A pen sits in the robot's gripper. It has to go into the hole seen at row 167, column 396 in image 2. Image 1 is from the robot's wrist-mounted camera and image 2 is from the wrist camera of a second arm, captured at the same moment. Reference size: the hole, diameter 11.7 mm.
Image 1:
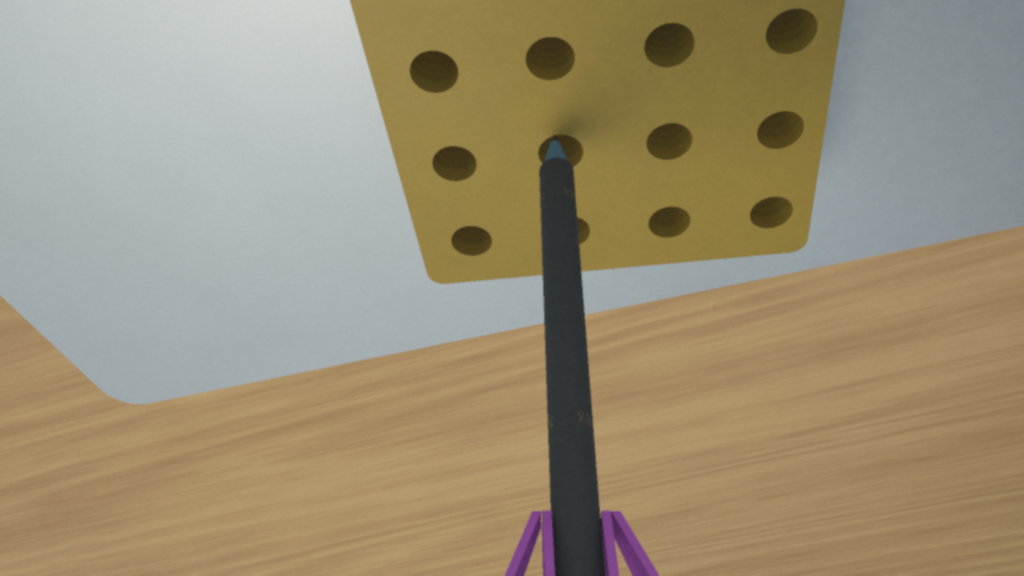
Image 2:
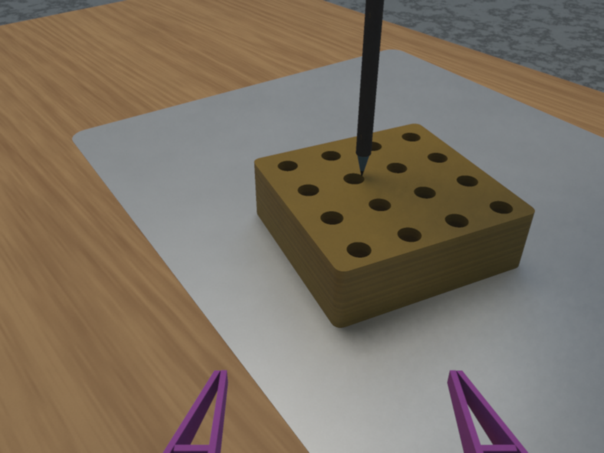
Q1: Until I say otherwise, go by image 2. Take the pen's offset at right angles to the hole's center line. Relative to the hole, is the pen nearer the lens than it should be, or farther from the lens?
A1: Nearer

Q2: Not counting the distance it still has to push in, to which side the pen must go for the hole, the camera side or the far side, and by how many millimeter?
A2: To the far side, 11.4 mm.

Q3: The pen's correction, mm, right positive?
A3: 19.2 mm

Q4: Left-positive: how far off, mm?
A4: 19.2 mm
